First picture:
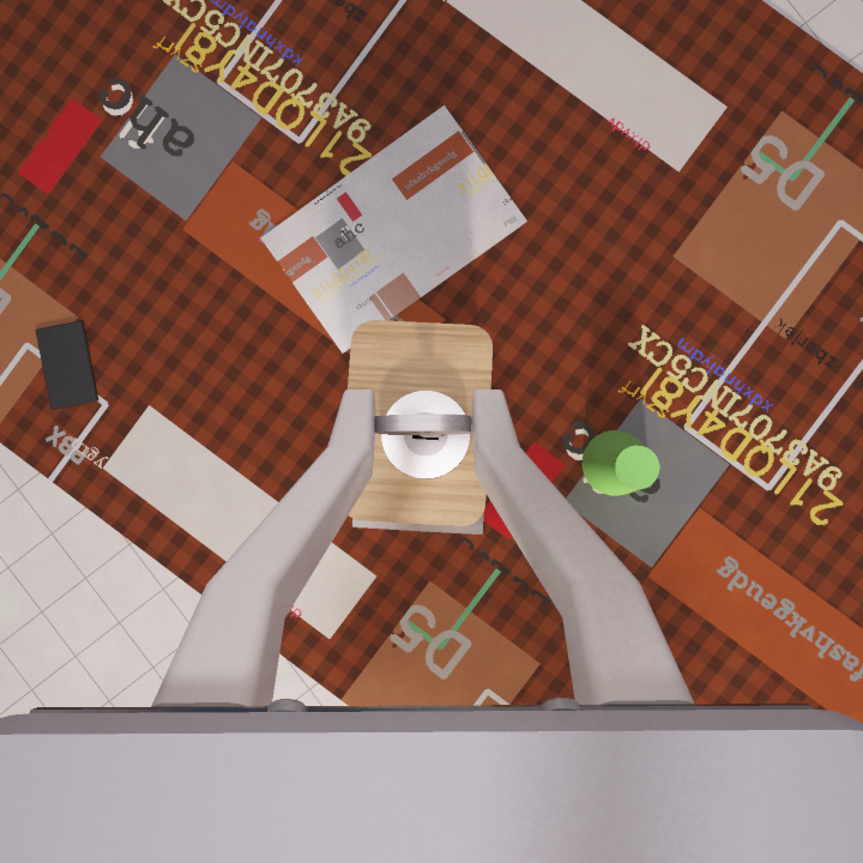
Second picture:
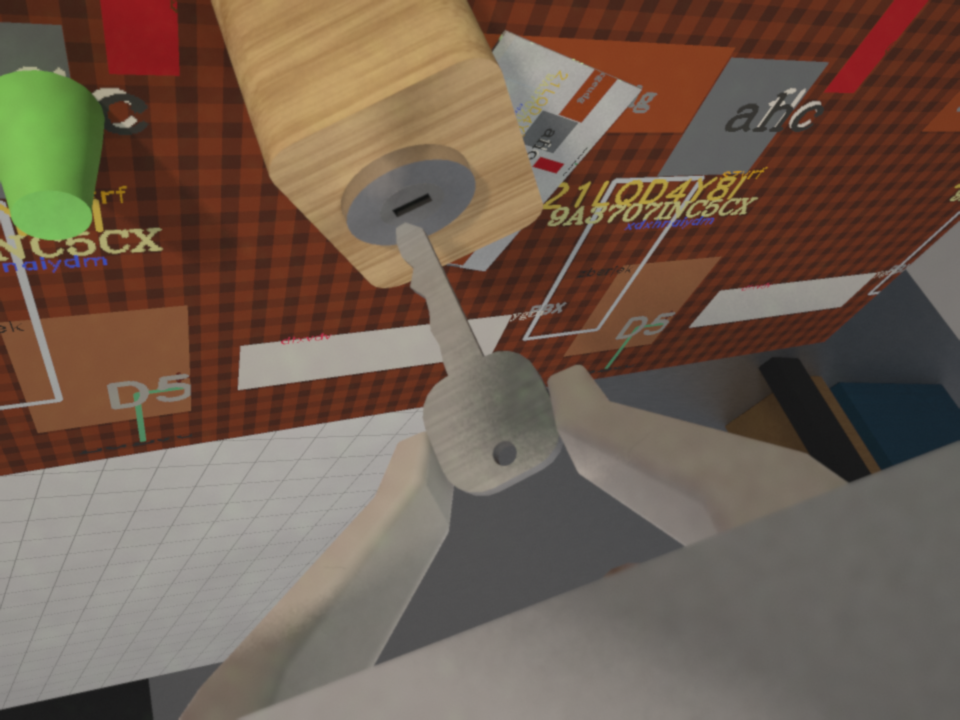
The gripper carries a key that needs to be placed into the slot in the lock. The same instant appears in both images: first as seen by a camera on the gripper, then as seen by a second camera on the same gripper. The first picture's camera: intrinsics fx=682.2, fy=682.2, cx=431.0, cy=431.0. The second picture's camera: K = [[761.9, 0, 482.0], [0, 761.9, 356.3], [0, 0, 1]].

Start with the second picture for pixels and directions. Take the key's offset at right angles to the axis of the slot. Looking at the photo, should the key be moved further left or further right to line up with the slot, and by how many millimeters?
Further right, 3.2 mm
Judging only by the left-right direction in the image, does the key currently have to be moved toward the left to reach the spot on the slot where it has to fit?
No
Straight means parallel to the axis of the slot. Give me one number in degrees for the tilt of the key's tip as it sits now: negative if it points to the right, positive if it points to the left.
+3°
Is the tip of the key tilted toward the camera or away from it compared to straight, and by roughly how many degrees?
Away from the camera, 5°
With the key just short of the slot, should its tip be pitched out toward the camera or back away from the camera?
Out toward the camera
